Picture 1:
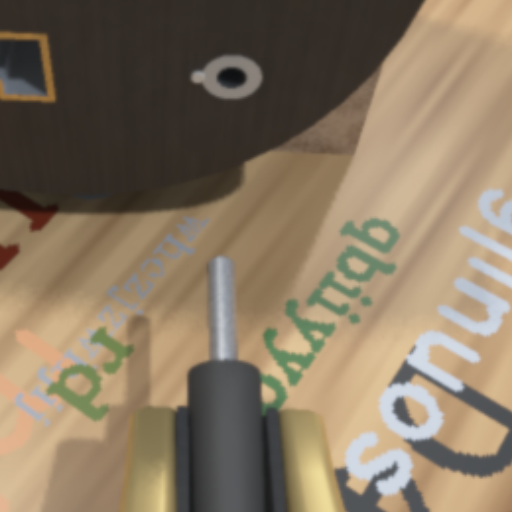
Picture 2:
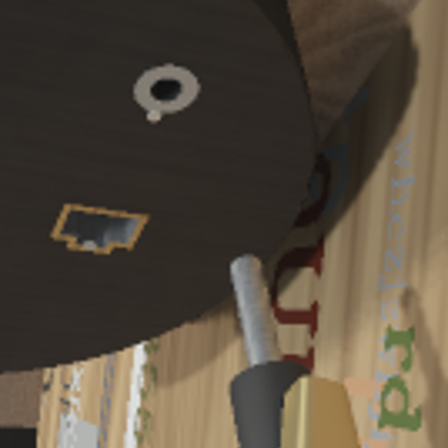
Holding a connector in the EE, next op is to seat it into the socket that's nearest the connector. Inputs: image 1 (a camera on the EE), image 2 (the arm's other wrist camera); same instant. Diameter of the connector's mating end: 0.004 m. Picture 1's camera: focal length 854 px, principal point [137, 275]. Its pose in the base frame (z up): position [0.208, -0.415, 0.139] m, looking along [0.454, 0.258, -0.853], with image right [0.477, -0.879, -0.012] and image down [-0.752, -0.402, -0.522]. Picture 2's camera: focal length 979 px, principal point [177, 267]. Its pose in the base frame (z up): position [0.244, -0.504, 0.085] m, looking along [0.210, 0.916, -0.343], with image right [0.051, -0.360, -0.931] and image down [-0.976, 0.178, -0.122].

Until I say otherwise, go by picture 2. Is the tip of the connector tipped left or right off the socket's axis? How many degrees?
left, 1°

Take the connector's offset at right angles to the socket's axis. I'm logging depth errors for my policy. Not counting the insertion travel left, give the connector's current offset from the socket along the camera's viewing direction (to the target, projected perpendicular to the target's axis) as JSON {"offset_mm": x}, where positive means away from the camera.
{"offset_mm": 4.0}

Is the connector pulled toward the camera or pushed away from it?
pushed

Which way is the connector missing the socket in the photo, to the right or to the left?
It's missing it to the right.

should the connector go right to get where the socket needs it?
no

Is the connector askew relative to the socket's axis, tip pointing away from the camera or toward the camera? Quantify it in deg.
away, 2°

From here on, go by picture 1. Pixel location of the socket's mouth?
[231, 77]

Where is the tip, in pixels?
[220, 261]

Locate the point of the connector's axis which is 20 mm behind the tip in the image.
[224, 388]

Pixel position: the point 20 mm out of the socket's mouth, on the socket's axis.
[229, 180]

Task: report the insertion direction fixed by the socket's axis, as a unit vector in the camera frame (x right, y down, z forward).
[0.08, -0.85, 0.52]

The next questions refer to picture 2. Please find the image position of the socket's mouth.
[166, 89]

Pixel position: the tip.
[245, 262]

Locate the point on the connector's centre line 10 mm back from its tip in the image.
[258, 326]

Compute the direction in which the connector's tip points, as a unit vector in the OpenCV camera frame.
[-0.12, -0.79, 0.60]

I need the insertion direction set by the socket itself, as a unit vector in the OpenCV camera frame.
[-0.10, -0.82, 0.57]

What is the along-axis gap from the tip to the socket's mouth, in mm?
28.4 mm

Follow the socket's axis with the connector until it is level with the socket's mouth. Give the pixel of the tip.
[217, 101]

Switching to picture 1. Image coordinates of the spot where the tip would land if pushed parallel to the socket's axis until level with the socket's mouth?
[225, 113]

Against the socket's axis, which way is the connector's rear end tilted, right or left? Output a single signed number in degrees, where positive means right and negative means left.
+3

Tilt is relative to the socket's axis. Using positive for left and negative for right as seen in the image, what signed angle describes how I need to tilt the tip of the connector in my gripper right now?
-3°
